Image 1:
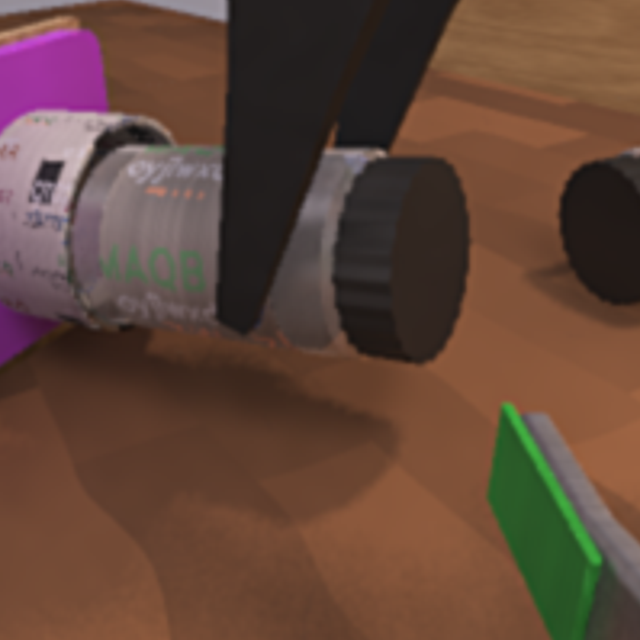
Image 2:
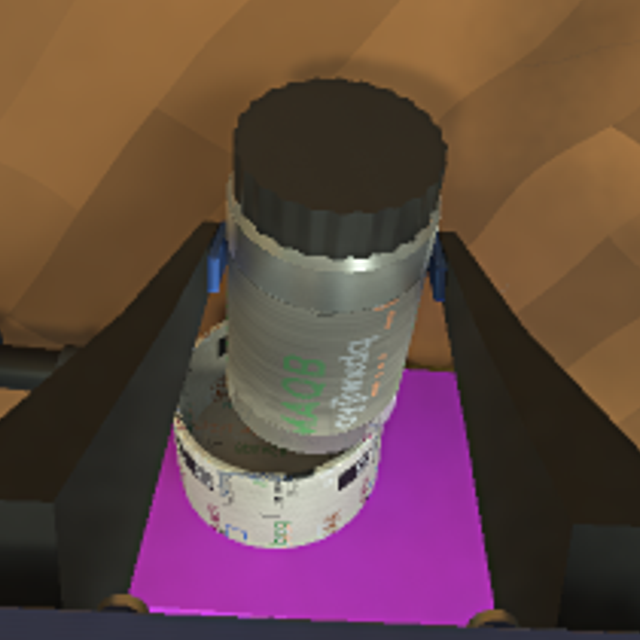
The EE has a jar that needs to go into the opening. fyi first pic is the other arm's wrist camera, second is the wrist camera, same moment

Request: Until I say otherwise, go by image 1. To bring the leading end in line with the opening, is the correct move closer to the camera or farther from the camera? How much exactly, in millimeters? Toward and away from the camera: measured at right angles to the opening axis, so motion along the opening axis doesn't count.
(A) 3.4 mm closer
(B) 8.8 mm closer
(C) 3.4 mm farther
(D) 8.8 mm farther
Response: D

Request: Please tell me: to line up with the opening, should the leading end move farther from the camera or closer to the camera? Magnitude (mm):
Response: Farther, 8.8 mm

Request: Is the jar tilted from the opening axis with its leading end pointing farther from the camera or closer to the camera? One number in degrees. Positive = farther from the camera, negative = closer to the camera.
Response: 5

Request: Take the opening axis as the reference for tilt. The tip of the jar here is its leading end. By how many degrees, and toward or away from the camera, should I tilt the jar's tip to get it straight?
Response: 5 degrees, toward the camera.

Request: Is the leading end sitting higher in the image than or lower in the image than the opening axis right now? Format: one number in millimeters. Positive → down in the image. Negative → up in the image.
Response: 2.6

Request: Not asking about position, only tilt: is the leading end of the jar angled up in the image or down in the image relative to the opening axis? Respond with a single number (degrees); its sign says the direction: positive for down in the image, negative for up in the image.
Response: 2
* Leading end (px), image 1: (128, 234)
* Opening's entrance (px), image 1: (133, 224)
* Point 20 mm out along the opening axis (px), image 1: (197, 233)
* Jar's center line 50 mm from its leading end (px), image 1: (299, 249)
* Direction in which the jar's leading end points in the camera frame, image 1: [-0.81, -0.07, 0.58]
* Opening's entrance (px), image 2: (279, 385)
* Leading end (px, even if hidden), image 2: (312, 380)
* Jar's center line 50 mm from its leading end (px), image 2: (328, 249)
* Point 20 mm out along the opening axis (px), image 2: (278, 334)
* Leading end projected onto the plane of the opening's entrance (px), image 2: (312, 391)
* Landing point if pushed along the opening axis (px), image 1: (113, 231)

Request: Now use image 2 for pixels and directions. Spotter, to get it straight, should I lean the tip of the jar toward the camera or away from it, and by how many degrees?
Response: Toward the camera, 4°
